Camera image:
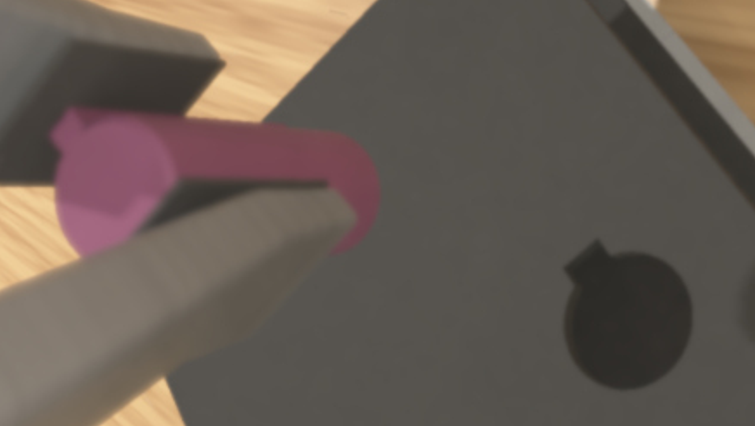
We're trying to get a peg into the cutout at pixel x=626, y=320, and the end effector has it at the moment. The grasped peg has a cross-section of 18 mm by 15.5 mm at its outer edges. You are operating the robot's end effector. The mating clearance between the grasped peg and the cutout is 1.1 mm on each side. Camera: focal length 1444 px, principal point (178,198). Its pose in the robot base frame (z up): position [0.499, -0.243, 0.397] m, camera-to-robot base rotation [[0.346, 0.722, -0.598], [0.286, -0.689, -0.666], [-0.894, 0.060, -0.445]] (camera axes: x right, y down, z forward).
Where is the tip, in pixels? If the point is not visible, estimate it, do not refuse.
(326,193)

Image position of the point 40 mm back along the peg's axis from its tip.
(133,192)

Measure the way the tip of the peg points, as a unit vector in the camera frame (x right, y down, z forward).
[0.57, 0.00, 0.82]

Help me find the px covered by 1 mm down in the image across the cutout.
8.0

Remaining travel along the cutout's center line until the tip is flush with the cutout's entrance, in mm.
31 mm

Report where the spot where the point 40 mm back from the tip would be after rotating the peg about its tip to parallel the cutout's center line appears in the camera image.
(86,108)

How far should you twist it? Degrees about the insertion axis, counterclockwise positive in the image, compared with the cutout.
-3

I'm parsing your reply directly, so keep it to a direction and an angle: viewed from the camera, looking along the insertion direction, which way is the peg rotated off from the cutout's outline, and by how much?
counterclockwise 3°

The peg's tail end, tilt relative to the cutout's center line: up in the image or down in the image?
Down

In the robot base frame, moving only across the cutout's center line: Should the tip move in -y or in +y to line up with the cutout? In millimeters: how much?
+y, 11 mm

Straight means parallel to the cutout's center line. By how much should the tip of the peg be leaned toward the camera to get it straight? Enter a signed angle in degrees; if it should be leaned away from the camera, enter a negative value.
14°

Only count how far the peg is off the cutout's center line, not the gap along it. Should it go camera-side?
Yes.

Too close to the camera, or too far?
Too far.

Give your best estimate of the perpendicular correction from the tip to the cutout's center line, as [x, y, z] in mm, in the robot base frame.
[23.4, 11.2, -4.9]

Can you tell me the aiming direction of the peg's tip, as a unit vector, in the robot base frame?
[-0.29, -0.38, -0.88]
